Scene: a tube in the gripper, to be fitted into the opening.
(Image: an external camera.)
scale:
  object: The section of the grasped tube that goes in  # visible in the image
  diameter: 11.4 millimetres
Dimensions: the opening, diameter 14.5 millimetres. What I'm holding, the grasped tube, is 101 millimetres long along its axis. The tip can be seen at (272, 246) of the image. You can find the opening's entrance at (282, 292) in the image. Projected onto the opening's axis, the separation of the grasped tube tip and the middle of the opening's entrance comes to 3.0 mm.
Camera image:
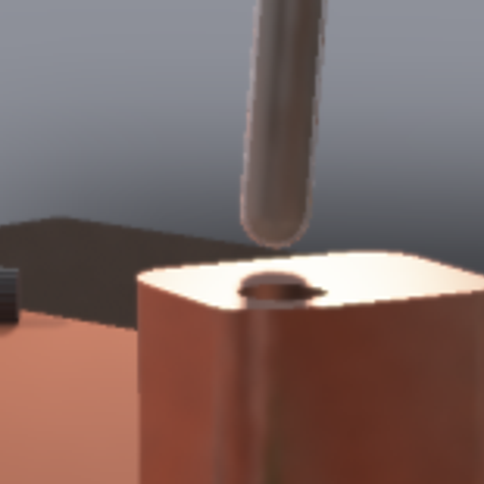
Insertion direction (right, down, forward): [-0.03, 0.98, 0.20]
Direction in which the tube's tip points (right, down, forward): [-0.09, 0.98, 0.15]
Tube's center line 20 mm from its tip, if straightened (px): (273, 124)
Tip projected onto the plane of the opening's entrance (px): (272, 264)
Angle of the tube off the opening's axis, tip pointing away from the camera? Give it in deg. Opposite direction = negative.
-2.5
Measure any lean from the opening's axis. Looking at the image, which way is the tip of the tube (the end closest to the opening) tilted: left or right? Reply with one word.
left
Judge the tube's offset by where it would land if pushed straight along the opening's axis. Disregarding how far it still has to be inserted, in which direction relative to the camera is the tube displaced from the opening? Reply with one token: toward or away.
away
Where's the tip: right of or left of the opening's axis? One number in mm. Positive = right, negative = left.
-1.6
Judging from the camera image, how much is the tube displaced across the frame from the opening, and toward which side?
1.6 mm toward the left
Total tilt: 4.7°
